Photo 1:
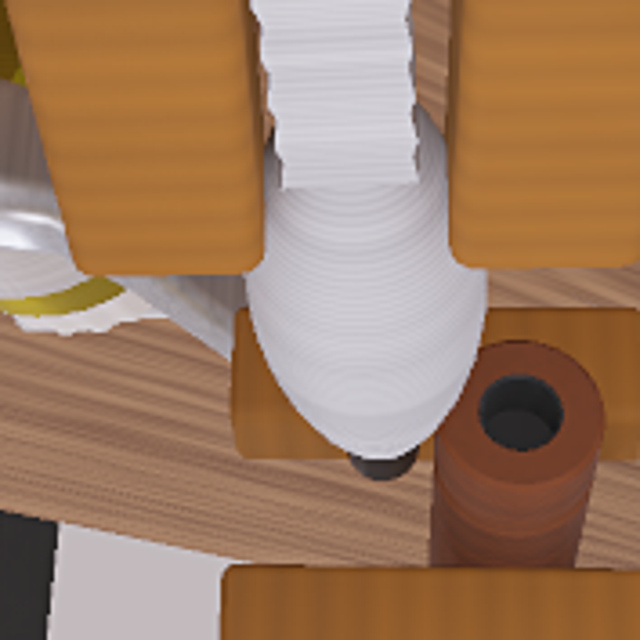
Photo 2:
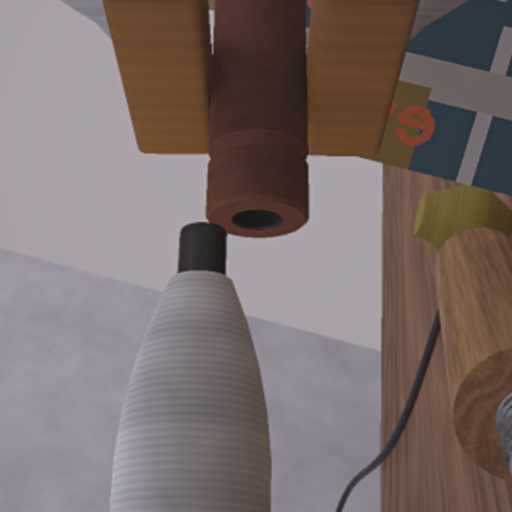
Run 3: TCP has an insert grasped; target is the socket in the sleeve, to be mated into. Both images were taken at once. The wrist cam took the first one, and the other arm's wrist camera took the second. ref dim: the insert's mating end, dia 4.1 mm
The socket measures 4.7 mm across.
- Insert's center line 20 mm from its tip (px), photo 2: [192, 474]
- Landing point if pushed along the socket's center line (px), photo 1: [383, 481]
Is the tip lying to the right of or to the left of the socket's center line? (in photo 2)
Left
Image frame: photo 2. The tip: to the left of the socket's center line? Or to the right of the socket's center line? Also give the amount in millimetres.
Left, 4.9 mm
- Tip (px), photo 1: [383, 449]
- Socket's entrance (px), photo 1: [520, 412]
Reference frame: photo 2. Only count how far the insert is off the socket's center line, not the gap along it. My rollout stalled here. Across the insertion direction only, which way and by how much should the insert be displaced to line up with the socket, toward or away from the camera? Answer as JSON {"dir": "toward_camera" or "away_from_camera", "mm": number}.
{"dir": "away_from_camera", "mm": 8.1}
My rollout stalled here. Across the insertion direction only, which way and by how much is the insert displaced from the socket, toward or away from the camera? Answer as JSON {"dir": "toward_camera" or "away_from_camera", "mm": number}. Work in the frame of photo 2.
{"dir": "toward_camera", "mm": 8.1}
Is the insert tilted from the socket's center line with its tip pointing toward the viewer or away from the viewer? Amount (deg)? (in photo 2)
Away, 2°
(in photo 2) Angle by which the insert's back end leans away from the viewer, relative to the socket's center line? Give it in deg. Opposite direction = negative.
-2
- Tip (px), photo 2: [203, 231]
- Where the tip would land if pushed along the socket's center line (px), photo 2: [205, 183]
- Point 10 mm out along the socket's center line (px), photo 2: [256, 320]
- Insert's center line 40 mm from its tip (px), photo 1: [343, 62]
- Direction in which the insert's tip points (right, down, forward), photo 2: [0.02, -0.86, 0.50]
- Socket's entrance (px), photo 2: [257, 220]
